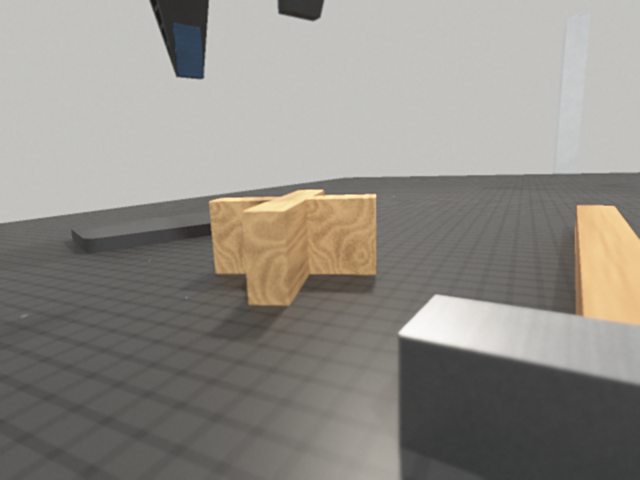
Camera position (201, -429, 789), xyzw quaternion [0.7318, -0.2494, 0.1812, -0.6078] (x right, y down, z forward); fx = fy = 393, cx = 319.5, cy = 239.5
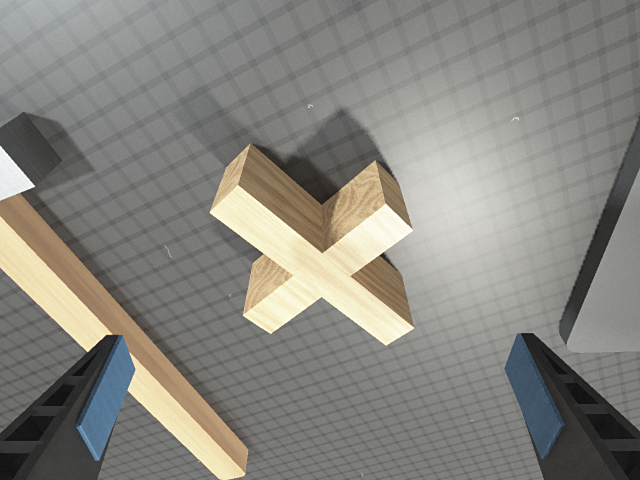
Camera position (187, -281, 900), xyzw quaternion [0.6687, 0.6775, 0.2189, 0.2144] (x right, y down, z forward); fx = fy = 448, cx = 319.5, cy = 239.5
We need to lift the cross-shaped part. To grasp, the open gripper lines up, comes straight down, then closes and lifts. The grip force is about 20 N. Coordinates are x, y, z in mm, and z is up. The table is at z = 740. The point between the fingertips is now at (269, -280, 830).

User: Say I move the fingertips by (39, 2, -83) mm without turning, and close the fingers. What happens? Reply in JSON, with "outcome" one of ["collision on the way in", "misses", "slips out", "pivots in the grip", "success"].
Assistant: {"outcome": "success"}

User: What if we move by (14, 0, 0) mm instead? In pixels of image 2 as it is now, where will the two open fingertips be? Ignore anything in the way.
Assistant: (143, 390) and (495, 389)
